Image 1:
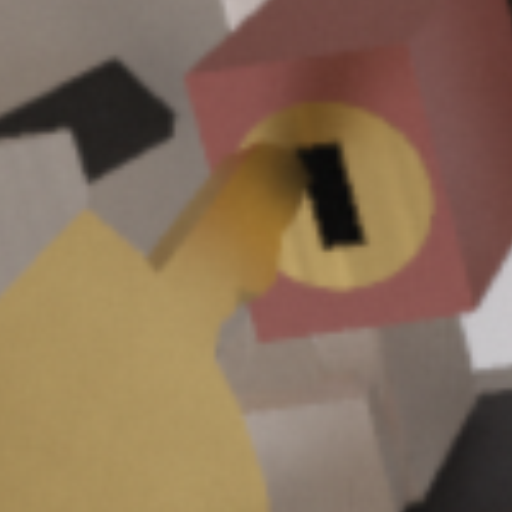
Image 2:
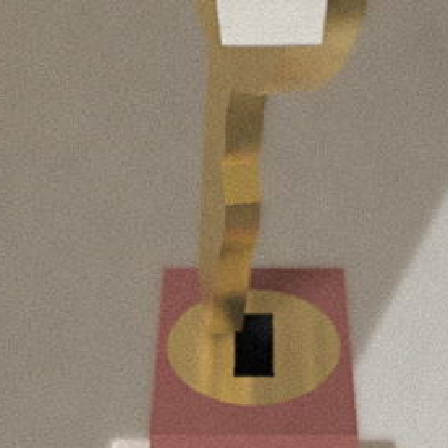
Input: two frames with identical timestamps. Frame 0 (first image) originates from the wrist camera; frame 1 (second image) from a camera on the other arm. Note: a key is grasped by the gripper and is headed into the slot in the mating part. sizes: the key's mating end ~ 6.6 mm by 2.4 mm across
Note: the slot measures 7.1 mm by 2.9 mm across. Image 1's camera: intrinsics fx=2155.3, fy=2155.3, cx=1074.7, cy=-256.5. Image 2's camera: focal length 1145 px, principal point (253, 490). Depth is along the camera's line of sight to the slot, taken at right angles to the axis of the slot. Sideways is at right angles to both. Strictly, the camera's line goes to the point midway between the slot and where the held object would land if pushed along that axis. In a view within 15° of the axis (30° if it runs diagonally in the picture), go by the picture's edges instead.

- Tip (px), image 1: (284, 173)
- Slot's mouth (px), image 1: (331, 195)
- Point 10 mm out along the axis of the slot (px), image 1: (269, 273)
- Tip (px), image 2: (221, 323)
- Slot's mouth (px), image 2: (253, 345)
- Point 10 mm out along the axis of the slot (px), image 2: (253, 229)
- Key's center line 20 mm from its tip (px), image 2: (241, 67)
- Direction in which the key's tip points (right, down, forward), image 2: [-0.08, 0.67, 0.74]
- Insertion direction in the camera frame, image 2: [0.00, 0.67, 0.74]
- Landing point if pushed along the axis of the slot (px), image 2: (221, 326)
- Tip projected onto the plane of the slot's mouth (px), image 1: (286, 171)

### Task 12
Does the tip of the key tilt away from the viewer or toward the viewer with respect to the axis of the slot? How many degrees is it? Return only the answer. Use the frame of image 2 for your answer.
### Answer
Away, 0.1°

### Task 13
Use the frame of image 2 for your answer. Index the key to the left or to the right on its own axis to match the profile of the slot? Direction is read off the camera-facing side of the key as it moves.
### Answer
Left

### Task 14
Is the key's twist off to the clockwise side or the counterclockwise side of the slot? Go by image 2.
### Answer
counterclockwise

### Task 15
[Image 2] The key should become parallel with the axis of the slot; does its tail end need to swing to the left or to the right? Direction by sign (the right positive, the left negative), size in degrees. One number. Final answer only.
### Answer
-4.7

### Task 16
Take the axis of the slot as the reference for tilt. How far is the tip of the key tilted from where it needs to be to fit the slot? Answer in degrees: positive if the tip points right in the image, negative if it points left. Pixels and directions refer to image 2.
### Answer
-4.7°

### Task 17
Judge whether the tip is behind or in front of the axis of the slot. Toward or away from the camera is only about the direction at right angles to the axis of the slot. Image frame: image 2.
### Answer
Behind

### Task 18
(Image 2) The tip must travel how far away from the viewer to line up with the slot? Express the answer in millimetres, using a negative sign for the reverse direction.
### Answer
-2.1
